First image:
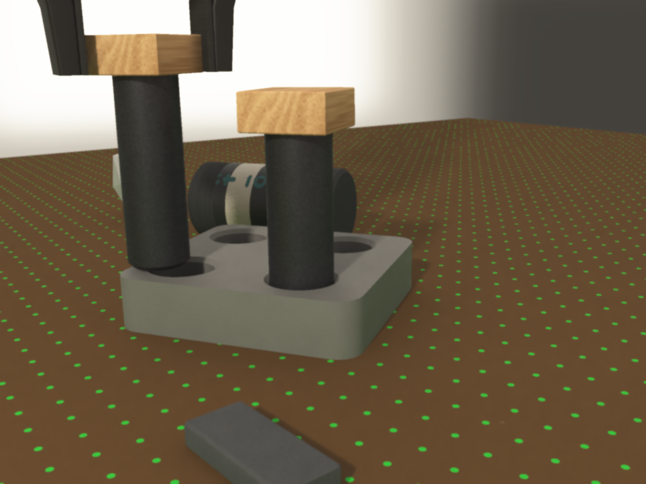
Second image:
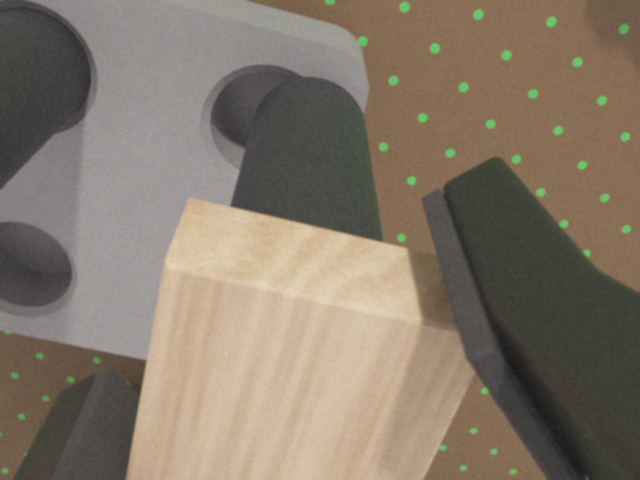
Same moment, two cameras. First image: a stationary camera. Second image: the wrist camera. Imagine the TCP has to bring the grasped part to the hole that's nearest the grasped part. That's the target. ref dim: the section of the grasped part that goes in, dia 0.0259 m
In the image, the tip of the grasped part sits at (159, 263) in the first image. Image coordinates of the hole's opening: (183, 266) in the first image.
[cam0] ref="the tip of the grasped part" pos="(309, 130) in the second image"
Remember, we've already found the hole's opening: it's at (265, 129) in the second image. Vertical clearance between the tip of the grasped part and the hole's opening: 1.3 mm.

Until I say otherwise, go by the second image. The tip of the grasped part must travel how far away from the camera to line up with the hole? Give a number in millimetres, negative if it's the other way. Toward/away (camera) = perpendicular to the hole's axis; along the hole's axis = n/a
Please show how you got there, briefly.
The second image: tip at (309, 130), hole at (265, 129)
The first image: tip at (159, 263), hole at (183, 266)
Let g be the gap along the axis, d the offset away from the second image's camera, and s the offset to the right in the second image
s ≈ 9.9 mm
In the second image it looks -2.1 mm out along the axis: 0.35 g + 0.93 d - 0.08 s = -2.1
In the first image it looks 2.0 mm out along the axis: 0.96 g + 0.26 d + 0.12 s = 2.0
Solving: g = 1.4 mm, d = -1.9 mm
Final answer: 1.9
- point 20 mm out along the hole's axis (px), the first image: (180, 220)
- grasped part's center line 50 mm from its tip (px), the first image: (150, 145)
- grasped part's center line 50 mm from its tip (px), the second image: (303, 236)
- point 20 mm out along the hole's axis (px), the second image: (258, 163)
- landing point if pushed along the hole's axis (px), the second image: (309, 128)
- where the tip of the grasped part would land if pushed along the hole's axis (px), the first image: (159, 266)
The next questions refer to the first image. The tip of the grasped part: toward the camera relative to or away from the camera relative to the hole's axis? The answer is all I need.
away
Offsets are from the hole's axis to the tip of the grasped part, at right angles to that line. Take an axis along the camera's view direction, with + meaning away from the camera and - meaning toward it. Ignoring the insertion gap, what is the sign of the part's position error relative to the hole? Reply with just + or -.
+
